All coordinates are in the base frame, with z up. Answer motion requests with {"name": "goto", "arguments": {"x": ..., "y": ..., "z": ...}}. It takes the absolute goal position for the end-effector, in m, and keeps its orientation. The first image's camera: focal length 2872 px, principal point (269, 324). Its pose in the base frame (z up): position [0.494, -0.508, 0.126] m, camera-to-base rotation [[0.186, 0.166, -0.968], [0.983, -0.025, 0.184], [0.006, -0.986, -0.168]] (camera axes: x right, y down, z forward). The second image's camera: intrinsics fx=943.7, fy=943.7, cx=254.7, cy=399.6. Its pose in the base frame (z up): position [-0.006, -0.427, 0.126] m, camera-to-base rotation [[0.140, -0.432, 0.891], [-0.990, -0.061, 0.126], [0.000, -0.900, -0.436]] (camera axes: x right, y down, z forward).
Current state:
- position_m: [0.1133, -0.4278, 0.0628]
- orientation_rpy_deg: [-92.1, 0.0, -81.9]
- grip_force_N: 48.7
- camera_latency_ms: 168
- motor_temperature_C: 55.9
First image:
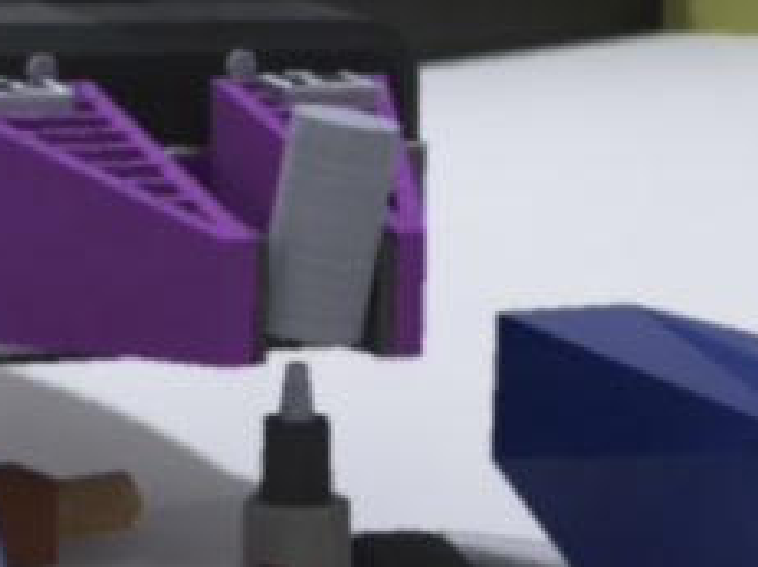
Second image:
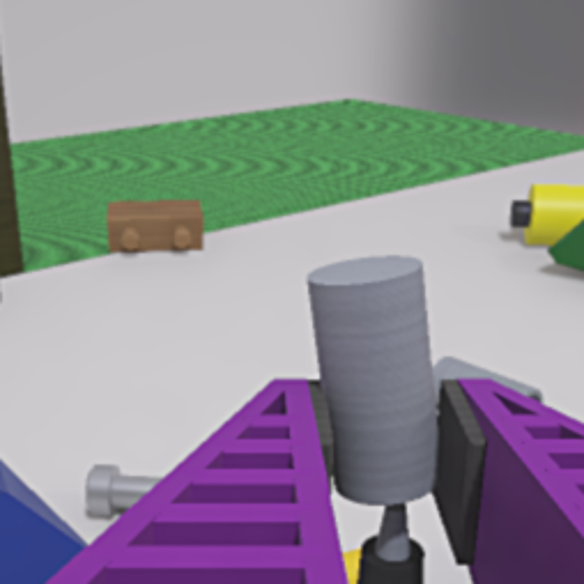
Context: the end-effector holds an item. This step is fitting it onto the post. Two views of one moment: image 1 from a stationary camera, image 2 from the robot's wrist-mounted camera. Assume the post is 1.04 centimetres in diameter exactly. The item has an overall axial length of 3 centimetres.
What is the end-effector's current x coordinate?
0.1133
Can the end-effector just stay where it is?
{"name": "goto", "arguments": {"x": 0.1133, "y": -0.4278, "z": 0.0628}}
